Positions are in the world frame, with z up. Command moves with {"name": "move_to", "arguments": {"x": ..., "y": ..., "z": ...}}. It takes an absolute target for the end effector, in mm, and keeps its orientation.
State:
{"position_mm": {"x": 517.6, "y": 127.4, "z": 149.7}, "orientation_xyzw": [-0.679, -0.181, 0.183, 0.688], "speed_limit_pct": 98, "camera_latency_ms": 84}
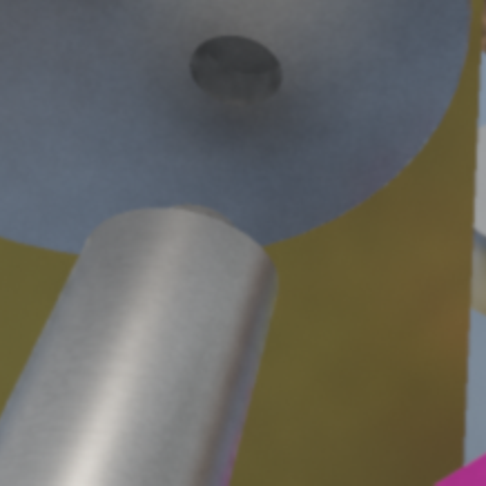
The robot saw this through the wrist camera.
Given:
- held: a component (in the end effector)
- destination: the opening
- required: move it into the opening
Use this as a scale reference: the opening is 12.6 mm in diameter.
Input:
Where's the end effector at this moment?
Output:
{"x": 517.6, "y": 127.4, "z": 149.7}
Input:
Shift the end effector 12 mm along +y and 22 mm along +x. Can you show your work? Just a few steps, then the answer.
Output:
Now at {"x": 517.6, "y": 127.4, "z": 149.7}
Move by {"x": 22.0, "y": 12.0, "z": 0.0}
x: 517.6 + 22.0 = 539.6
y: 127.4 + 12.0 = 139.4
z: 149.7 + 0.0 = 149.7
So: {"name": "move_to", "arguments": {"x": 539.6, "y": 139.4, "z": 149.7}}
